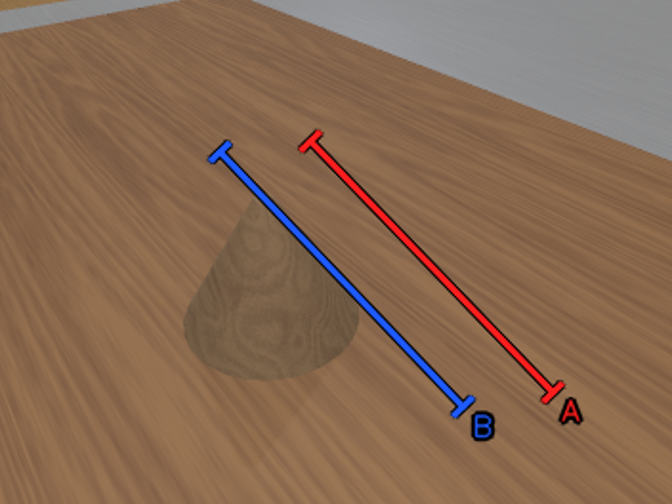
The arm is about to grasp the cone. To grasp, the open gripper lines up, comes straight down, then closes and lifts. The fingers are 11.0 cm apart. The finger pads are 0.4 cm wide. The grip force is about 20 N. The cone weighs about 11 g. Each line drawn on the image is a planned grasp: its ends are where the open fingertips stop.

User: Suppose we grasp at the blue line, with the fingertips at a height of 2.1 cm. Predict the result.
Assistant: A finger catches its edge, and pushes it aside.
